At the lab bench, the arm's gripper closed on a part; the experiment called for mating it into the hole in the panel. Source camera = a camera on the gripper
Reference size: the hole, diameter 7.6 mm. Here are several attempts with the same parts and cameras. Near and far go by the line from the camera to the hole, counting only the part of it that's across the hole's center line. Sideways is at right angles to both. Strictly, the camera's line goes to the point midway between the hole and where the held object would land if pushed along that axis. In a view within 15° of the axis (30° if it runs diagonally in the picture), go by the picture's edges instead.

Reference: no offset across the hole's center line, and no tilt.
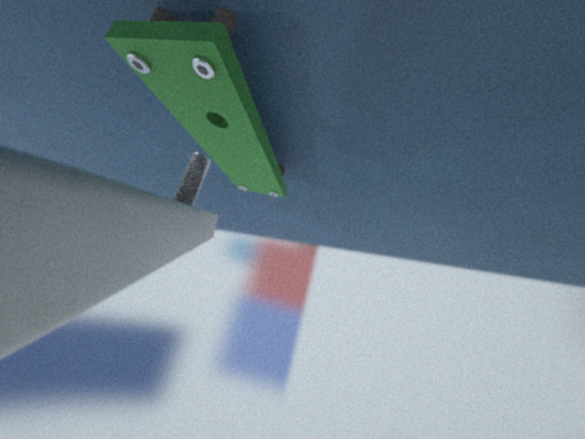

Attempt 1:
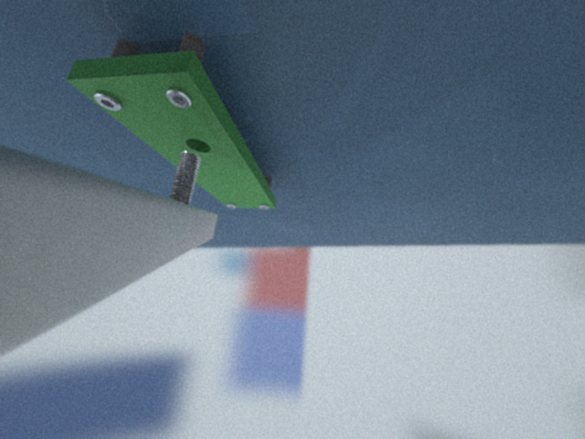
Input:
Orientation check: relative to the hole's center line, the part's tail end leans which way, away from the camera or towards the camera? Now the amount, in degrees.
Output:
away, 2 deg
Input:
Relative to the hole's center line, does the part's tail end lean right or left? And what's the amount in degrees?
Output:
left, 1 deg
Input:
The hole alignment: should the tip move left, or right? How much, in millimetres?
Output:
right, 1 mm
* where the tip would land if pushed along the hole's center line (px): [194, 145]
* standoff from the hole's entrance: 4 mm

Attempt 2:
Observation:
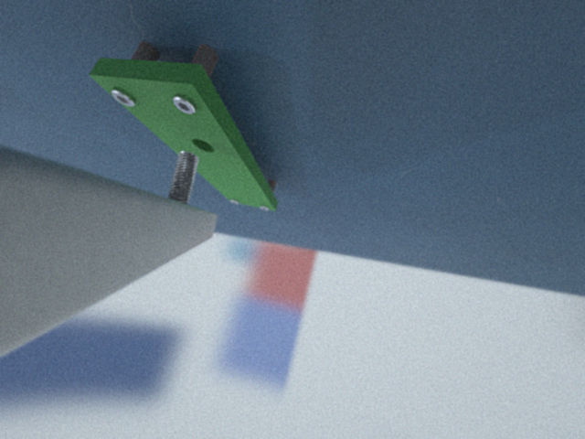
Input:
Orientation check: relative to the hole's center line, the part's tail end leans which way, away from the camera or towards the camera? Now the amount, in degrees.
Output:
towards, 6 deg
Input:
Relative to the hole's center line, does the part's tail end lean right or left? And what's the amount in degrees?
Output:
right, 8 deg
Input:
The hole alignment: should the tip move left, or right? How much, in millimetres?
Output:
right, 3 mm
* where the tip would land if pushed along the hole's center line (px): [196, 139]
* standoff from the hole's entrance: 6 mm
